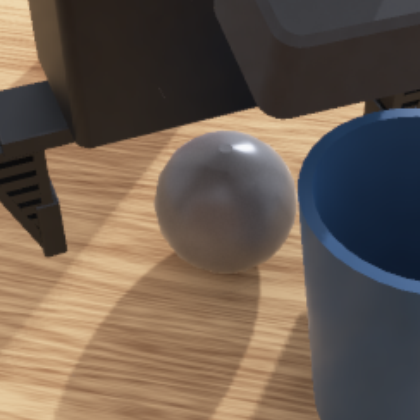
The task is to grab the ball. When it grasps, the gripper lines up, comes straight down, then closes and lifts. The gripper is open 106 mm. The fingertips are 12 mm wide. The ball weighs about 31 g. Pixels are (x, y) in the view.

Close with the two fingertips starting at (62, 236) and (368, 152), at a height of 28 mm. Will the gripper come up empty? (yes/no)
no
